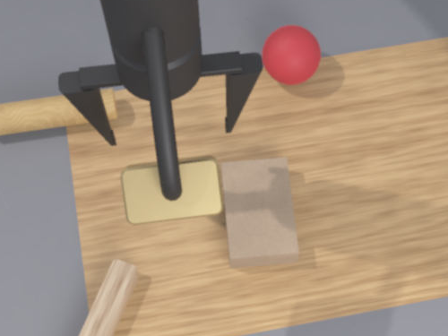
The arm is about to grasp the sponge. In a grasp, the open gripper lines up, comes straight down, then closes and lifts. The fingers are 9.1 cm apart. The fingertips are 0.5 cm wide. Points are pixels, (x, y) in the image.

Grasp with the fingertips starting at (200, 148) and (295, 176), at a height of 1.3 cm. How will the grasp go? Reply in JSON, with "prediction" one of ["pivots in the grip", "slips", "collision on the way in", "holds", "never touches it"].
{"prediction": "slips"}
